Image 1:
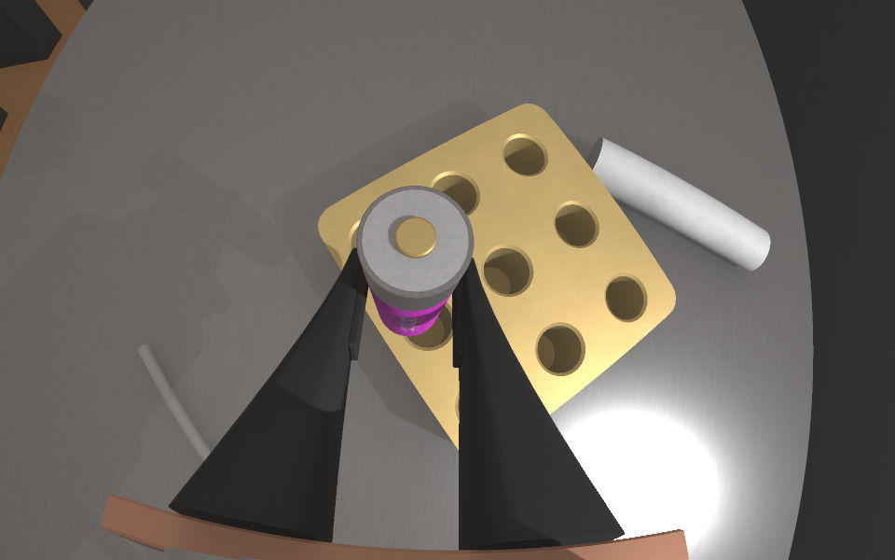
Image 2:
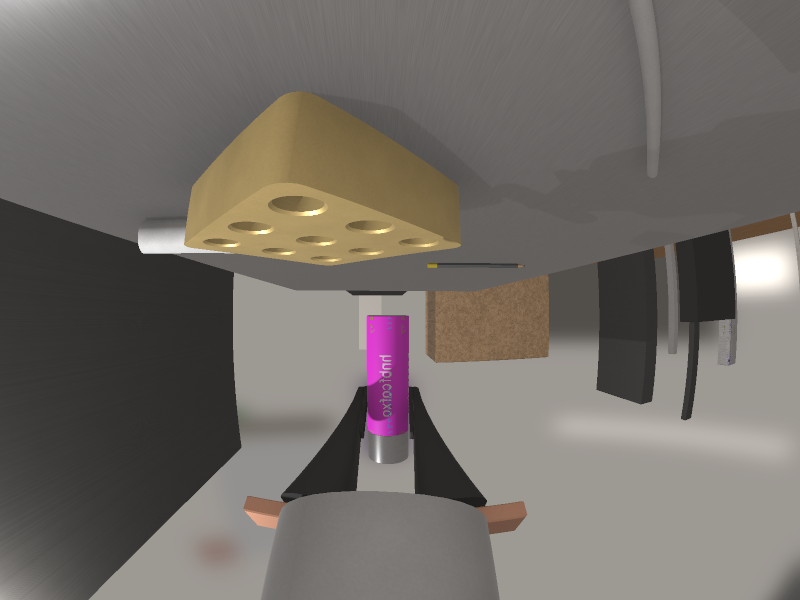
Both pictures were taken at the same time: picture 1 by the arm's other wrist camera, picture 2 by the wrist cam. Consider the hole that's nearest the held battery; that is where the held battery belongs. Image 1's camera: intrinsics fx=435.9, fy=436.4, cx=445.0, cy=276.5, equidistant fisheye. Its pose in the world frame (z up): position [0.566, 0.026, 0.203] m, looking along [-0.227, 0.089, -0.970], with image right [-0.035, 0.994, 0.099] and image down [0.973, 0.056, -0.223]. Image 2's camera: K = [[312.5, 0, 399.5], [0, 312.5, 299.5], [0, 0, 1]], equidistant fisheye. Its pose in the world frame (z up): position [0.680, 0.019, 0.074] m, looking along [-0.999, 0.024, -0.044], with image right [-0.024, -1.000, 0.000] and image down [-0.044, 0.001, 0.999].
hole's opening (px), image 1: [427, 322]
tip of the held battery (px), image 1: [408, 305]
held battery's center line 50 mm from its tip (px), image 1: [412, 263]
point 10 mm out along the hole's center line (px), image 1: [429, 319]
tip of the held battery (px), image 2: [387, 315]
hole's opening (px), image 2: [370, 227]
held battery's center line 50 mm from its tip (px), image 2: [388, 426]
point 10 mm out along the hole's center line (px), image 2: [369, 249]
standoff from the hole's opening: 38.8 mm
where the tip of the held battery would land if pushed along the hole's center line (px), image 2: [388, 227]
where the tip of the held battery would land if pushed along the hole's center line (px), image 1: [406, 321]
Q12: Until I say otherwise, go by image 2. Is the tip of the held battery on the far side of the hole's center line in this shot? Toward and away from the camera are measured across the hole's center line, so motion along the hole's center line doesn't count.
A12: no
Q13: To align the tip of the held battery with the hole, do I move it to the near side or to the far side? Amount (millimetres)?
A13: far side, 0.9 mm
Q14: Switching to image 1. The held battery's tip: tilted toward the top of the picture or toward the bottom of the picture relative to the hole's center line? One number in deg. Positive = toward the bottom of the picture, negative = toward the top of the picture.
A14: 0
